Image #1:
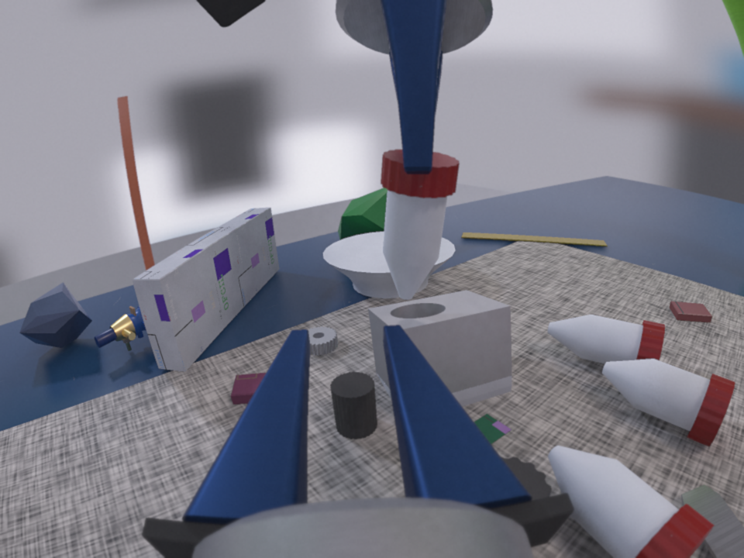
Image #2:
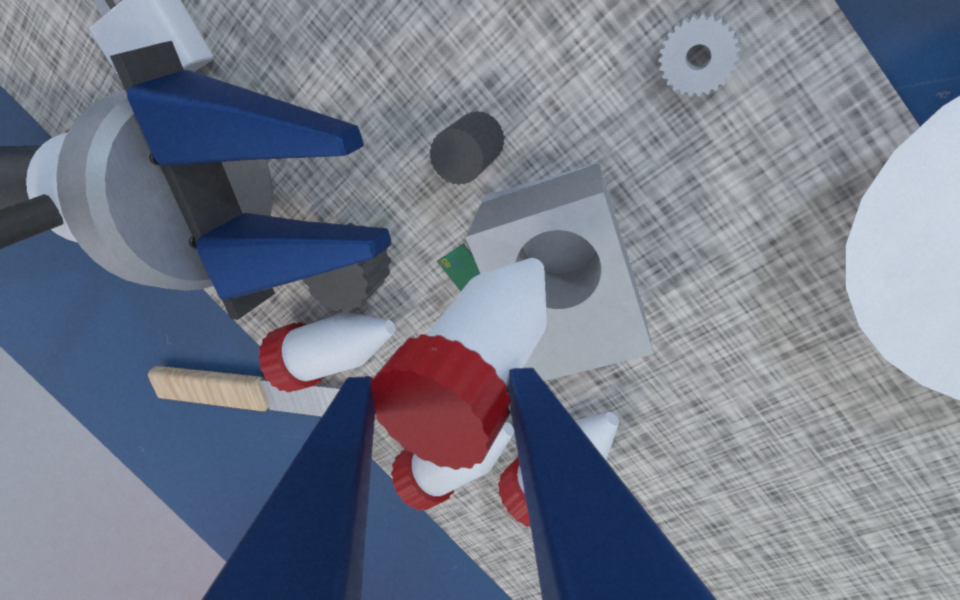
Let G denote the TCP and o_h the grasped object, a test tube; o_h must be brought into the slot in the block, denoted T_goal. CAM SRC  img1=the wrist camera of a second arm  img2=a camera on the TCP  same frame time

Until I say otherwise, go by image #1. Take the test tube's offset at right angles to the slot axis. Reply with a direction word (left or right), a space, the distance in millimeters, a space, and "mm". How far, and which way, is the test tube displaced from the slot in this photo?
left 5.5 mm
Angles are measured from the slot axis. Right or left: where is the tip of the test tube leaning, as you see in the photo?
left
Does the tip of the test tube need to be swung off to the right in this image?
Yes.
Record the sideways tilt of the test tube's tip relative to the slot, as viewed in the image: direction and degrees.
Left, 11°
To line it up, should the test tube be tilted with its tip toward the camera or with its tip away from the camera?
Tilt it 19° with its tip toward the camera.
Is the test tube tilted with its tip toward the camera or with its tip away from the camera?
It's tilted 19° with its tip away from the camera.
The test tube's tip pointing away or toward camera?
away
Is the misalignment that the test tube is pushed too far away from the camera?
No
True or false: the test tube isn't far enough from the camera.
True
